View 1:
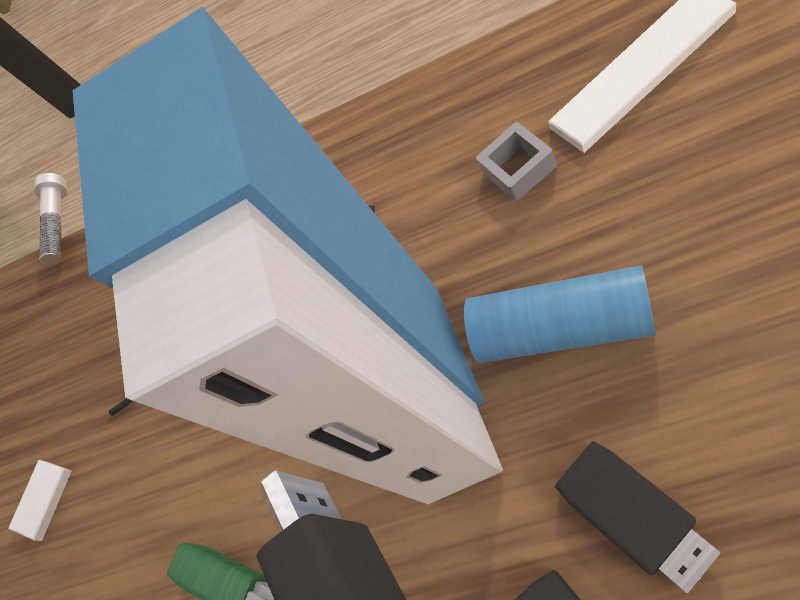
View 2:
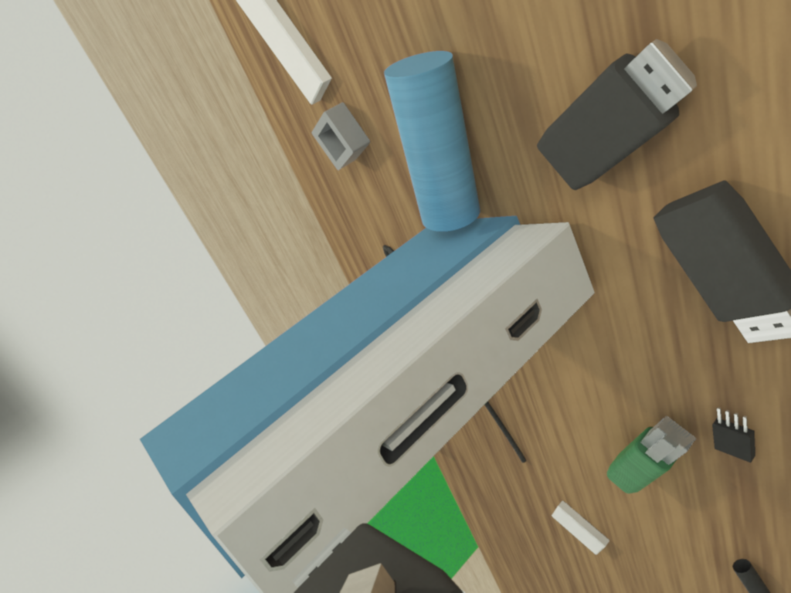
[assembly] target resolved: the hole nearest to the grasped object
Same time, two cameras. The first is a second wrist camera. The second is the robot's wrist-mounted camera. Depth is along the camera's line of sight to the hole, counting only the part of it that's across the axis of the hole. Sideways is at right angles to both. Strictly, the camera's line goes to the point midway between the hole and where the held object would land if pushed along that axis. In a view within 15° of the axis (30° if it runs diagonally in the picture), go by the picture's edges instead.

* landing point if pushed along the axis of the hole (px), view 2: (289, 524)
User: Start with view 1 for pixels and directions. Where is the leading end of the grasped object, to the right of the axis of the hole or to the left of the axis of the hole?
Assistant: right
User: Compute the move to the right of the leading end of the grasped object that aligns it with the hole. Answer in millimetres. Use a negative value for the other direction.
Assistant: -4.8
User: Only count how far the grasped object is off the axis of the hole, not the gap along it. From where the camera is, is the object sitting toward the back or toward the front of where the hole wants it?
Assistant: front
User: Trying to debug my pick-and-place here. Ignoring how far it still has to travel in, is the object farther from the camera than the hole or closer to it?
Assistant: Closer
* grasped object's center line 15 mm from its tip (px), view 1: (332, 575)
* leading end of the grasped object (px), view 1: (288, 484)
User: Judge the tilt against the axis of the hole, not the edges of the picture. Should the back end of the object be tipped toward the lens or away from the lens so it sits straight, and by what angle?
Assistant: Away from the lens, 5.8°
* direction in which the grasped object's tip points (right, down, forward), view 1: [-0.49, -0.69, 0.52]
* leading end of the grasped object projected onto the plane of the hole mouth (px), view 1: (264, 380)
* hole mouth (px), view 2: (295, 542)
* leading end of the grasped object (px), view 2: (324, 561)
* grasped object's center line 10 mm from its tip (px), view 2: (342, 577)
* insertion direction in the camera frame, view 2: [-0.56, -0.06, 0.83]
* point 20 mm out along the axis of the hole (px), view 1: (260, 507)
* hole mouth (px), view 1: (236, 390)
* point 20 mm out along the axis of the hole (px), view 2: (334, 585)
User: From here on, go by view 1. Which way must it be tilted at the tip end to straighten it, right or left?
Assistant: right
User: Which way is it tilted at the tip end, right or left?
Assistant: left
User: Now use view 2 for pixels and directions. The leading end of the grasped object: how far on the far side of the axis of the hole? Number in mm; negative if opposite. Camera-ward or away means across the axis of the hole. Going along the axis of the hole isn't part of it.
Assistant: -4.6
